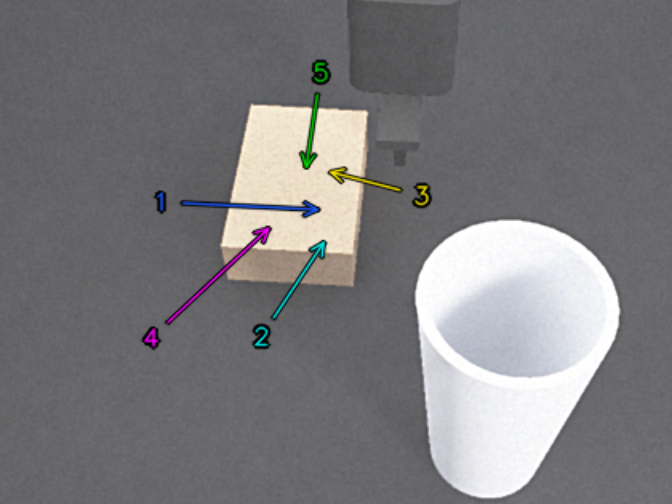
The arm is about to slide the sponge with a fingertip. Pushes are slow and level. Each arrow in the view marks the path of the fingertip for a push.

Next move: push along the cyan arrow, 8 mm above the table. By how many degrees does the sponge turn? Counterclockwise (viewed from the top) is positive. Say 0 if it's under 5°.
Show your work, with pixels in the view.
The push goes from (273, 317) to (323, 242).
In the view, it goes mostly up.
The center of mass is at (300, 192). Projected to the push's height, it's at (300, 198).
The push's line passes right of the center of mass.
Pushing up, right of the center of mass, turns it counterclockwise.
Answer: 13
